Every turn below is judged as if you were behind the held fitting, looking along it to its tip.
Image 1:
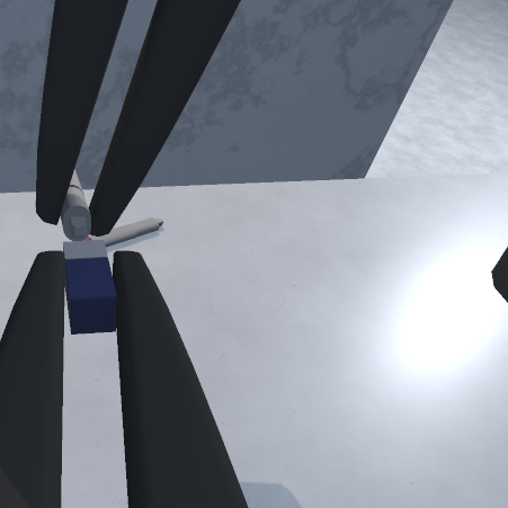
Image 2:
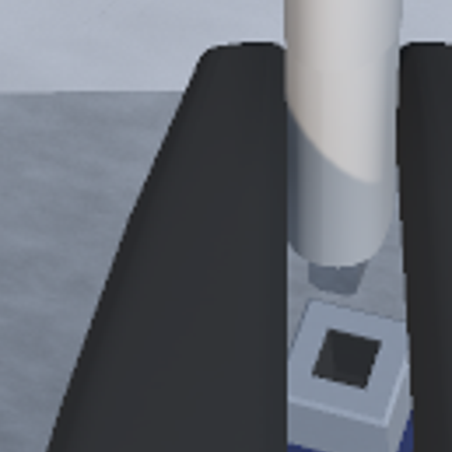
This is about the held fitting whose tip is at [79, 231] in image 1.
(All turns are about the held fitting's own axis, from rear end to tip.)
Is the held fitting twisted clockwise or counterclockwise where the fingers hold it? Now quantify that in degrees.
16.8 degrees clockwise
